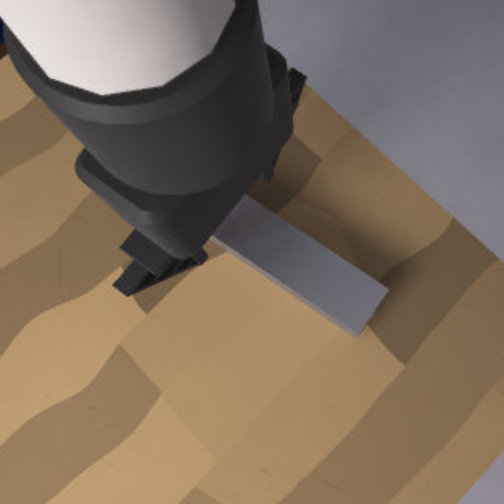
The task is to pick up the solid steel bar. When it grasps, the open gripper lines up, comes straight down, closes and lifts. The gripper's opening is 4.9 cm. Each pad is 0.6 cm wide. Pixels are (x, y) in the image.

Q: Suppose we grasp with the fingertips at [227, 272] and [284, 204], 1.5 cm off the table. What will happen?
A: It's held firmly, and lifts cleanly.
